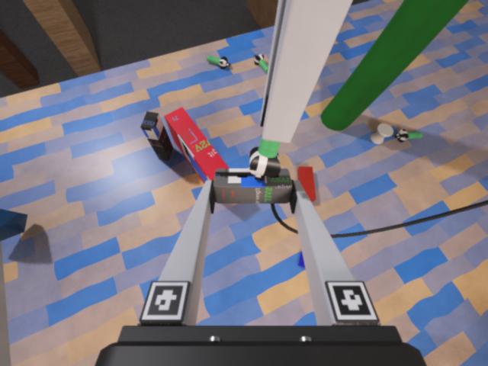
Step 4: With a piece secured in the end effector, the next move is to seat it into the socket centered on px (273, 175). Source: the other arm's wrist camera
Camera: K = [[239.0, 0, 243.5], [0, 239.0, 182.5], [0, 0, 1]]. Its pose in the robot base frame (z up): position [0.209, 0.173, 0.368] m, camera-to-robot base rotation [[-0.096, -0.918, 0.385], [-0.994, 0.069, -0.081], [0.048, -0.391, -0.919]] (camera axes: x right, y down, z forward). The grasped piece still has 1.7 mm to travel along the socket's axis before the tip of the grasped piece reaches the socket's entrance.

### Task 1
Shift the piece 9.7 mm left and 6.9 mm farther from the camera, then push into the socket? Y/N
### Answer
No. That move goes the wrong way. Tilt the piece's back end 11° left and 2° closer to the camera, pivoting on its tip. Move the piece 9.7 mm right and 6.9 mm farther from the camera. Then guide it straight in.
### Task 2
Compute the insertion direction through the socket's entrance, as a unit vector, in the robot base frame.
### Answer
[-0.45, 0.00, -0.89]
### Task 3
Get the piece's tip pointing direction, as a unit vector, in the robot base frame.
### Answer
[-0.44, 0.19, -0.88]
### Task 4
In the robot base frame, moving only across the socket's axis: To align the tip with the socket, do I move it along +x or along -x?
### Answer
+x
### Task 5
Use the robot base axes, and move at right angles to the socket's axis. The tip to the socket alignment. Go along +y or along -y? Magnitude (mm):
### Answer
11.0 mm -y
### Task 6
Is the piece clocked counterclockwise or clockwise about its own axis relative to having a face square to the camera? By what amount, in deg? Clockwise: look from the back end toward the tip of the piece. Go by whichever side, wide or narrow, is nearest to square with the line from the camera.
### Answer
Can't tell exactly from this view: probably between 2° counterclockwise and 40° counterclockwise. I'd look again from closer, or from another side.
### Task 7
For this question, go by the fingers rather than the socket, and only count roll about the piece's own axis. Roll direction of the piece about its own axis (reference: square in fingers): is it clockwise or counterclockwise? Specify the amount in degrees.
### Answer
Hard to tell from this view: somewhere between 24° clockwise and 14° counterclockwise. I'd look again from closer, or from another side.
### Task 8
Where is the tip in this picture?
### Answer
(259, 179)
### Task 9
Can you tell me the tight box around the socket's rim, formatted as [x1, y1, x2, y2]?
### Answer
[268, 174, 279, 177]
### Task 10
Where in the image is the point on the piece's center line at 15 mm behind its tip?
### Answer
(264, 161)
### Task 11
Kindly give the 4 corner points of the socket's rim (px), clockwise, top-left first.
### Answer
(268, 174), (278, 174), (279, 177), (268, 177)
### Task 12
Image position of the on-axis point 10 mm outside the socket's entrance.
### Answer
(274, 164)
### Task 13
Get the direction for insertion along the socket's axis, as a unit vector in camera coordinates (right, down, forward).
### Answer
[0.00, 0.76, 0.65]
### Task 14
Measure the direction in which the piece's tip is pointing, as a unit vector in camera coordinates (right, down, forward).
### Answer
[-0.19, 0.76, 0.63]
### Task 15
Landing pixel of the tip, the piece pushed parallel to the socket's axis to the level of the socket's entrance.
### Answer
(259, 181)
